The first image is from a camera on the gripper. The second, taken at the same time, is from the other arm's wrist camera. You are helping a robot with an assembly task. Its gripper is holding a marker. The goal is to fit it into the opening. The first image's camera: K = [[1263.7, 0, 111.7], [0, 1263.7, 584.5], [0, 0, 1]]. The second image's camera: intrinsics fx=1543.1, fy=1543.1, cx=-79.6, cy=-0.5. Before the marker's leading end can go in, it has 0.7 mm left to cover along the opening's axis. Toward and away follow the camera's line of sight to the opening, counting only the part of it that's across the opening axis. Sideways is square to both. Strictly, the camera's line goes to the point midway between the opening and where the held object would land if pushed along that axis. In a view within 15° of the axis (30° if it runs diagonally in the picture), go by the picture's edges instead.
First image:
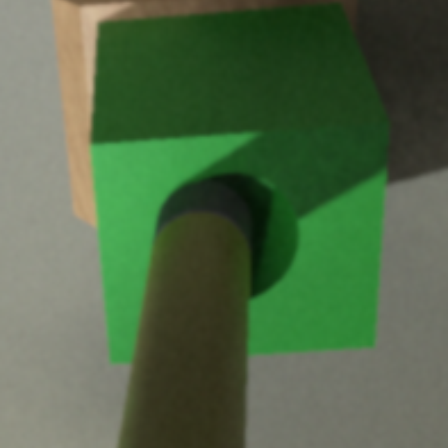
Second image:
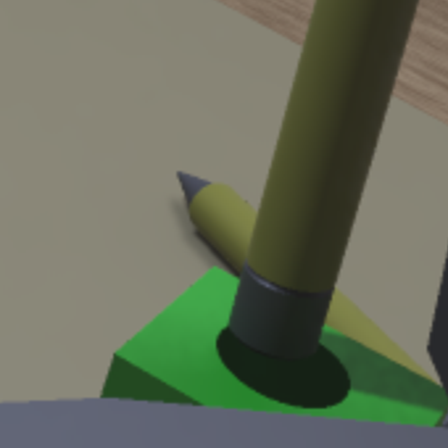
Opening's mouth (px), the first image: [228, 240]
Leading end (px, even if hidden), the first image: [203, 224]
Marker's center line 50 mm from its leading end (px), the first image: [184, 413]
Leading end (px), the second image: [271, 339]
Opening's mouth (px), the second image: [282, 362]
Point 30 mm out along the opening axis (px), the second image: [350, 183]
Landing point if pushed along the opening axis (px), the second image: [269, 342]
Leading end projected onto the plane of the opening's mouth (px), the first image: [203, 222]
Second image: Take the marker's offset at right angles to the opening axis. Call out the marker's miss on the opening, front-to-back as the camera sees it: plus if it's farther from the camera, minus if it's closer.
+3.6 mm
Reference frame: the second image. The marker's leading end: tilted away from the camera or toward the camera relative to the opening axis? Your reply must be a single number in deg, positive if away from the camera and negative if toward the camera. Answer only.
-4
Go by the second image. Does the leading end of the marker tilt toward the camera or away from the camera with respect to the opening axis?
Toward
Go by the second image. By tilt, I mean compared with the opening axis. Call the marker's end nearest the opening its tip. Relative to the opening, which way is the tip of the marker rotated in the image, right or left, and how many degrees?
Right, 4 degrees
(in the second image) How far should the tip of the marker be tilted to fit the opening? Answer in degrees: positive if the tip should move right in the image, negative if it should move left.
-4°
